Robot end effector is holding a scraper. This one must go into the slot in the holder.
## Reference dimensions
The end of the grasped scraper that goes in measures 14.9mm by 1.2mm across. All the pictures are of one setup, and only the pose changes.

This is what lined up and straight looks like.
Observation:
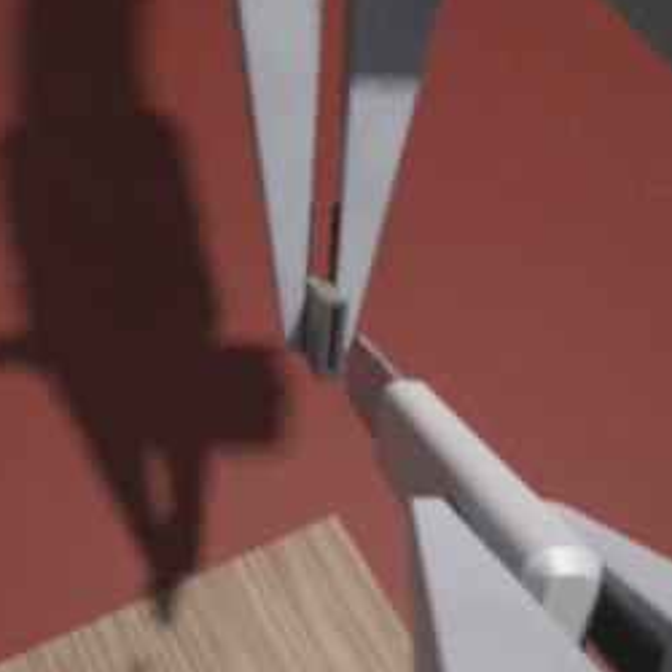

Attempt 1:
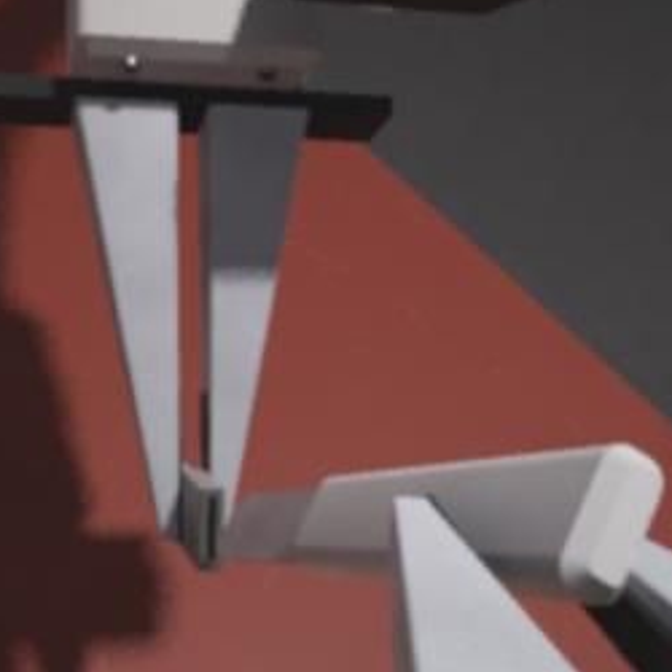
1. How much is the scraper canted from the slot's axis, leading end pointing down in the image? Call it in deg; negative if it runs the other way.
11.4
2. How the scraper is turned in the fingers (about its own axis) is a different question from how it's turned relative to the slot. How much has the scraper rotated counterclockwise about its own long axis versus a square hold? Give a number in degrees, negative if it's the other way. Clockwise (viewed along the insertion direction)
-25.9
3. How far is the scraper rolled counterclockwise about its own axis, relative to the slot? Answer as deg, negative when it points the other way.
-29.0
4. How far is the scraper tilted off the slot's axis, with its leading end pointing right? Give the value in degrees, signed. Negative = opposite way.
-8.1
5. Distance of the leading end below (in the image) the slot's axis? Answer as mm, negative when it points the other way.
-2.4
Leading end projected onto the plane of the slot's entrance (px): (218, 519)

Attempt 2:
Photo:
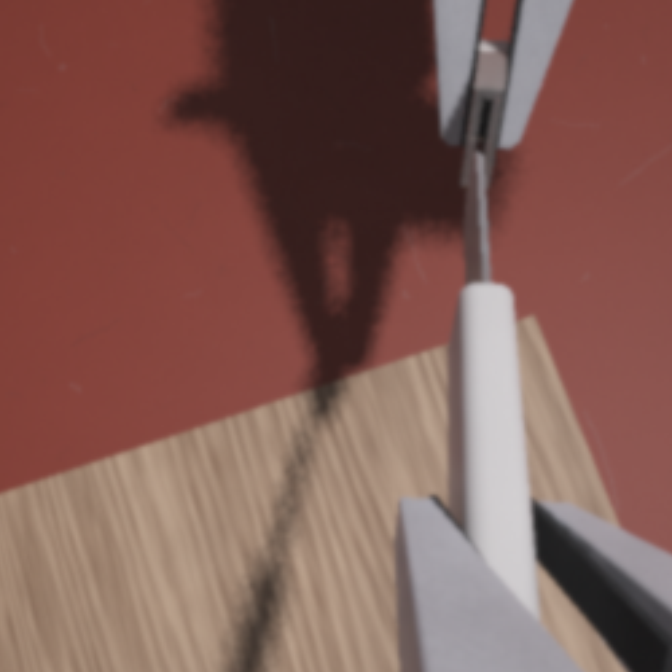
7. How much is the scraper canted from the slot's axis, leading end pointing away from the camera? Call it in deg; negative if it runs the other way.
-9.7
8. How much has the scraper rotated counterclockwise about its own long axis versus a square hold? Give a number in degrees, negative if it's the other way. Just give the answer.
4.5
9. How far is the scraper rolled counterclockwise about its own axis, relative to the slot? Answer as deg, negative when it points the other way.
-1.2
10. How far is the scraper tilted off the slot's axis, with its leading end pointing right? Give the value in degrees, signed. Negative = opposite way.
-4.3
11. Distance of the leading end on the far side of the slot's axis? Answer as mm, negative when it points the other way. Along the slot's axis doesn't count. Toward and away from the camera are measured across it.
4.3
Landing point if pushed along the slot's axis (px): (473, 161)

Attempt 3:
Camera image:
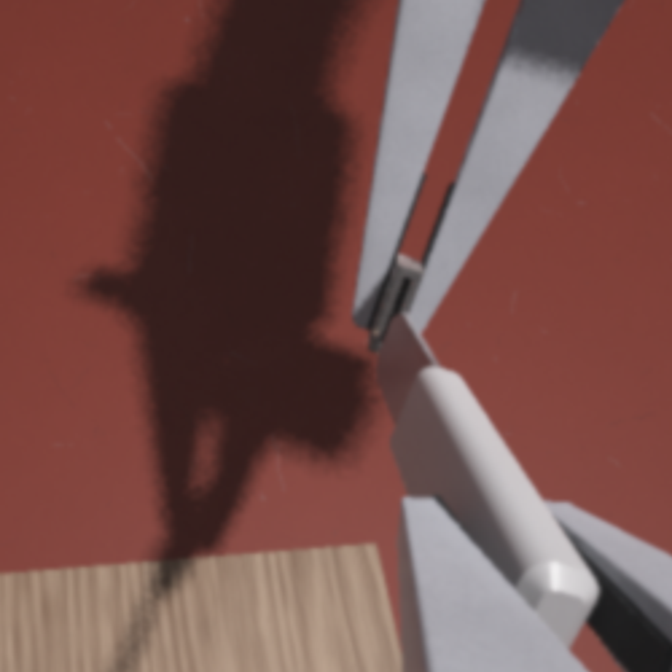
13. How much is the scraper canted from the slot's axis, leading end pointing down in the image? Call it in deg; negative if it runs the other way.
-7.1
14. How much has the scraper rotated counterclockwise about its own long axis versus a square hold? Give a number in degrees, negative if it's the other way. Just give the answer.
-14.8
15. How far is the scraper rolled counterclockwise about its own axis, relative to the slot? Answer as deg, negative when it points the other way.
-0.9
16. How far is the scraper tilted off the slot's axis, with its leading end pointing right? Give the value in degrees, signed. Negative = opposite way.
-7.6
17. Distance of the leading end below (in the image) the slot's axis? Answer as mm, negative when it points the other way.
4.9
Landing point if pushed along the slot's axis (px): (386, 334)

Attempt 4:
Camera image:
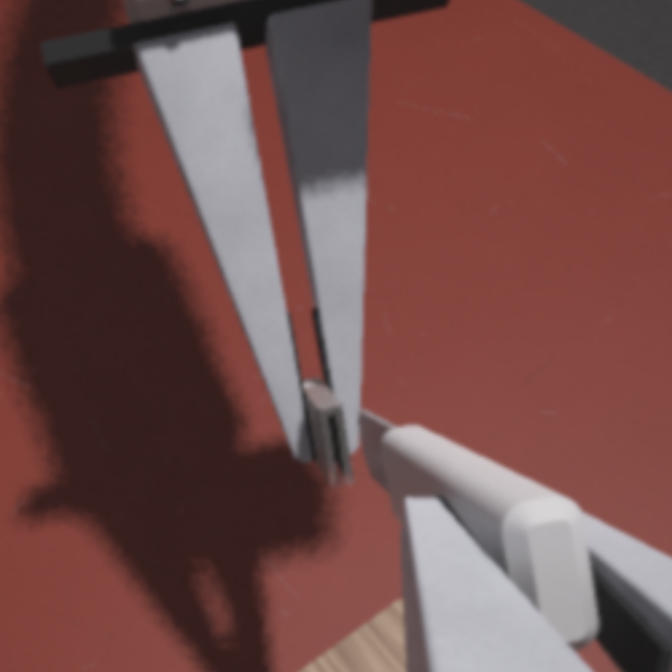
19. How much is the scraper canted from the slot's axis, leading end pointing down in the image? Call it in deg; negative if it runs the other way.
5.6
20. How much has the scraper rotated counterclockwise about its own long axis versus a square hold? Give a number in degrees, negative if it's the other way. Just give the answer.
13.6
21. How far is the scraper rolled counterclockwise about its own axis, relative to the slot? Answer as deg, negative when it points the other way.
0.9
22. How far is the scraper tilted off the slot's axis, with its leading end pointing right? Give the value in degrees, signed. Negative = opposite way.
1.1
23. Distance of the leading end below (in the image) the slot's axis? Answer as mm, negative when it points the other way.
-4.1
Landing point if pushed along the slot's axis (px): (354, 430)

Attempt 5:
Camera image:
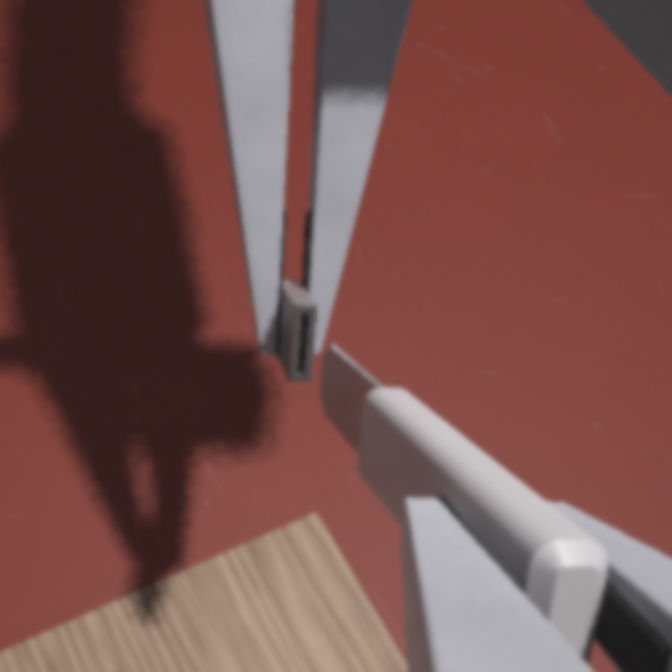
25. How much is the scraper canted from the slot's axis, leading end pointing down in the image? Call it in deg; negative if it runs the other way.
1.6
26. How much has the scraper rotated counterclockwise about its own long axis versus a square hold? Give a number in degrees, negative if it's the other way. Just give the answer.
0.0
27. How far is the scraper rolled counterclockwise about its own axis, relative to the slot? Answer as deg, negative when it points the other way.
0.0
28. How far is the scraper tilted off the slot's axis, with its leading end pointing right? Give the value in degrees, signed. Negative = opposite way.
-3.1
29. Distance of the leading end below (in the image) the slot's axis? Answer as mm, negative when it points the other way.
0.0
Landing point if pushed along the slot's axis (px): (303, 344)

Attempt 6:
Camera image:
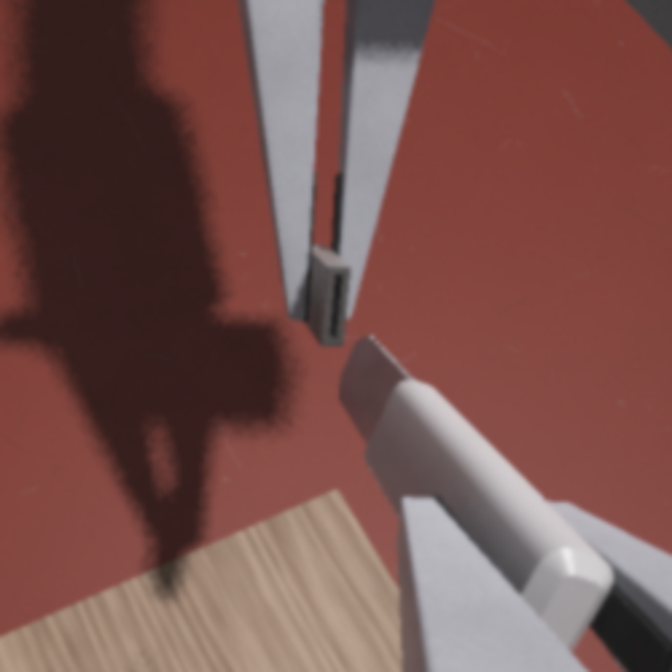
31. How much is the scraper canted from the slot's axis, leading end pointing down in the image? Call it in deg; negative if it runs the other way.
0.2
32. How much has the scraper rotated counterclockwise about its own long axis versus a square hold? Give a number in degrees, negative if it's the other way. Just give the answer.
-19.3
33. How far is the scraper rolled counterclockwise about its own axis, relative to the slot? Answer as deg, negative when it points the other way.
-19.3
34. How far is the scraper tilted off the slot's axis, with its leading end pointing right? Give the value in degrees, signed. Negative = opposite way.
0.2
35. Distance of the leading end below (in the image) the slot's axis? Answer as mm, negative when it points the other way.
6.5
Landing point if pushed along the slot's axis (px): (329, 333)

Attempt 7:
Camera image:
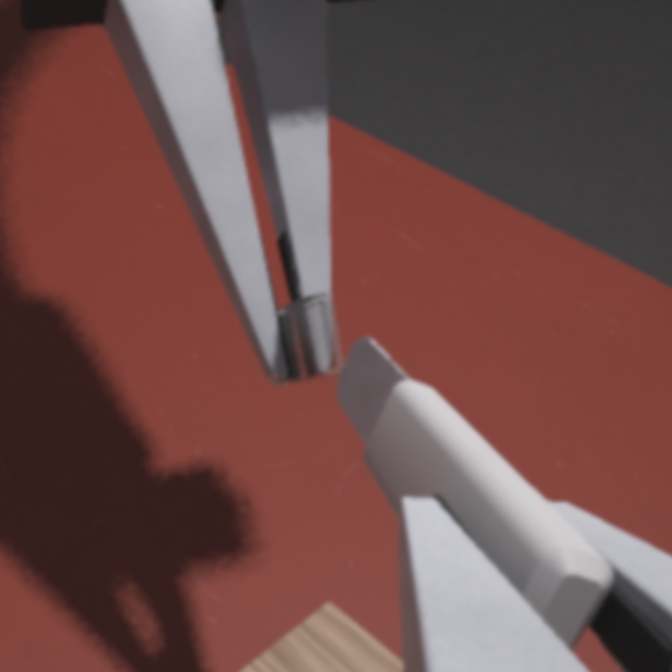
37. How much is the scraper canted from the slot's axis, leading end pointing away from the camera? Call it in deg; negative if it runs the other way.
14.7
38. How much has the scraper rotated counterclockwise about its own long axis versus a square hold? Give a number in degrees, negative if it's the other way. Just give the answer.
-18.4
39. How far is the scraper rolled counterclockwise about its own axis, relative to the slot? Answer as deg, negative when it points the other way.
-28.3
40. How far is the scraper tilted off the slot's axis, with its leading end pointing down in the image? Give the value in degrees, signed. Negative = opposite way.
-14.4
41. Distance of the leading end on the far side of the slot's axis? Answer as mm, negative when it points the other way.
-3.5
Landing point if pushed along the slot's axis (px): (320, 366)
